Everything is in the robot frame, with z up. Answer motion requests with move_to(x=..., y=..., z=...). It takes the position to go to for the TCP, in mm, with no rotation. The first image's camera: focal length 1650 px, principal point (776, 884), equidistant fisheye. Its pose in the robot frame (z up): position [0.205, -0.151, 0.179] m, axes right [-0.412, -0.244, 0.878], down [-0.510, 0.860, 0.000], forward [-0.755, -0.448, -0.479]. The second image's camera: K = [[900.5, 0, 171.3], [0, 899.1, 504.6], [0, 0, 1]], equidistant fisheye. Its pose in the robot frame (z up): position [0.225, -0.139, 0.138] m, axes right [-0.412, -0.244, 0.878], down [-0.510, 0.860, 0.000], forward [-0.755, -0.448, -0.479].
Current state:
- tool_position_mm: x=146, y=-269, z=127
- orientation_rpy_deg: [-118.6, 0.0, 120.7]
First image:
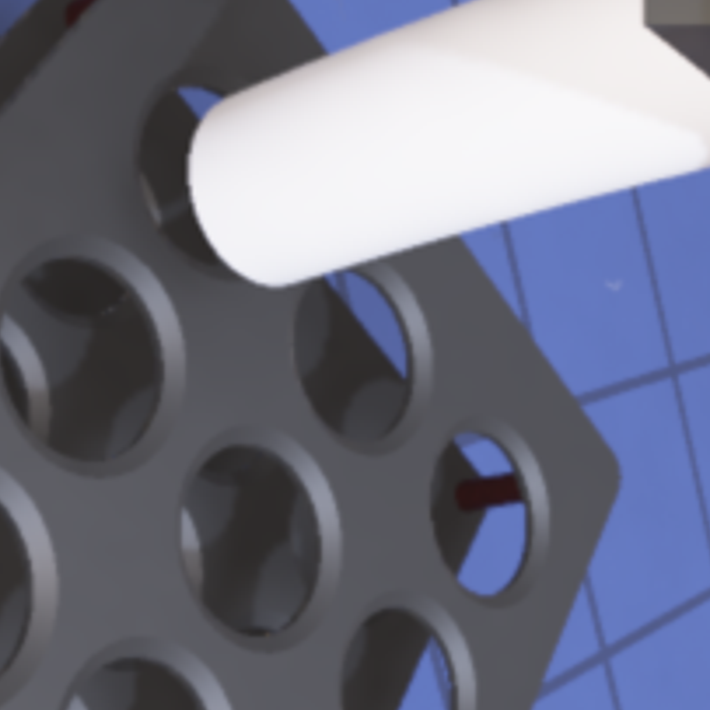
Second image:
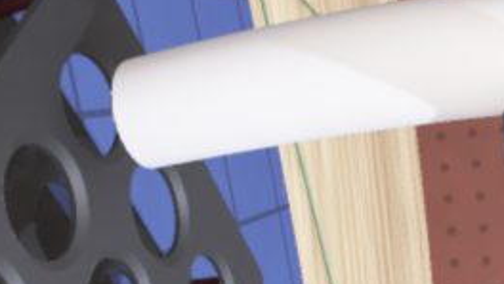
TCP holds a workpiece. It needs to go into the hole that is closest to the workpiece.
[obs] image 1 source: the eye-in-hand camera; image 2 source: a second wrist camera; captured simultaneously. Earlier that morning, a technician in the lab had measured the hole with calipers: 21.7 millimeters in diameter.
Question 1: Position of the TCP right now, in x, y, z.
x=146, y=-269, z=127
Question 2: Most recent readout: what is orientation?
[-118.6, 0.0, 120.7]
